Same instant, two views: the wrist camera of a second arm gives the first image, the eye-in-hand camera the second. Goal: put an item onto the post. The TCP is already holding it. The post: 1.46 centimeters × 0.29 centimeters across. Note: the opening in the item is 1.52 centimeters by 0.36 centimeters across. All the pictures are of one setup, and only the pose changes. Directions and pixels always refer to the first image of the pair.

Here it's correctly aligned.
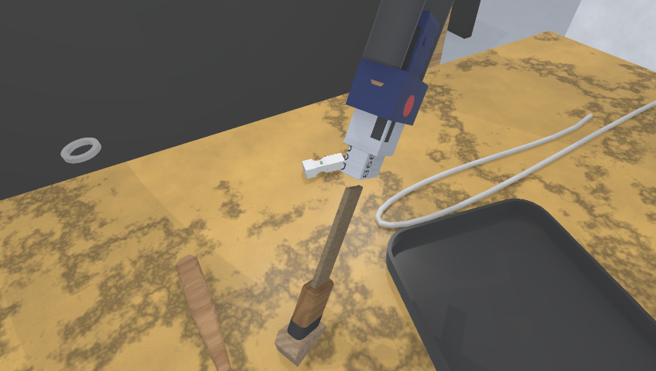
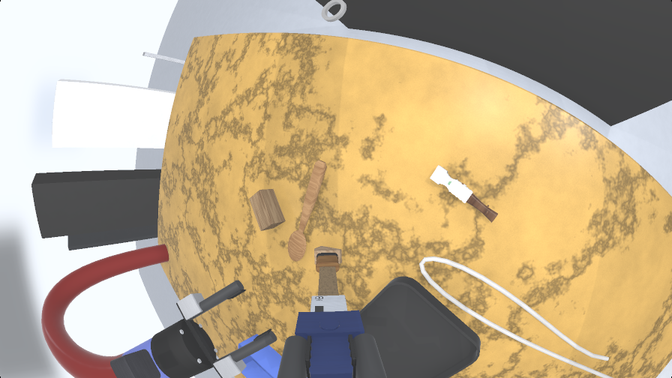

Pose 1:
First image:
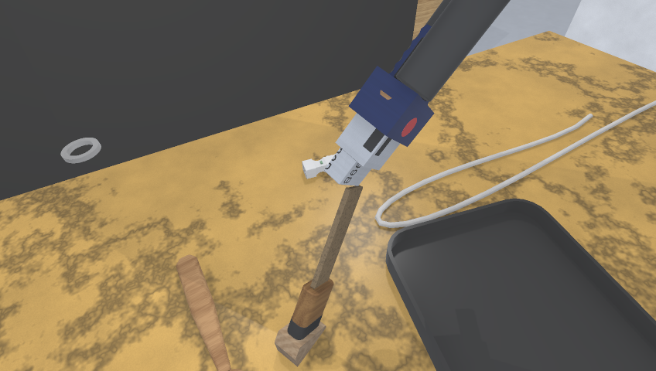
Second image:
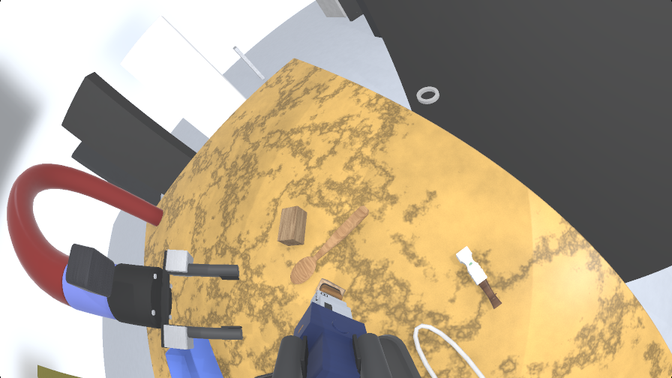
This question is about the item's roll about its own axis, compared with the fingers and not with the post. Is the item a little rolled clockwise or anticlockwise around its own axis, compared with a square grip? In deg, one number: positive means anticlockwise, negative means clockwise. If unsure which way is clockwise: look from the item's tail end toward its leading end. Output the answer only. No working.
-30
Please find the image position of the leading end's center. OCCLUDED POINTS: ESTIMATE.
x=341, y=178
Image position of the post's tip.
x=354, y=186

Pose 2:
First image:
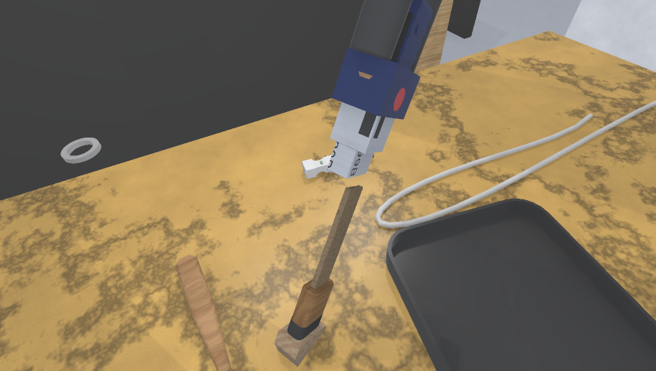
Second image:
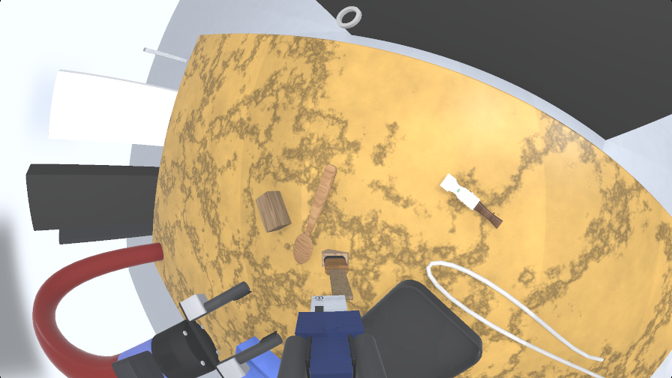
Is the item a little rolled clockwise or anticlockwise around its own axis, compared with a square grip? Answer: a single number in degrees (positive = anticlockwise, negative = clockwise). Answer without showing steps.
0
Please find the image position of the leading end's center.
x=347, y=171
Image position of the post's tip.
x=354, y=186
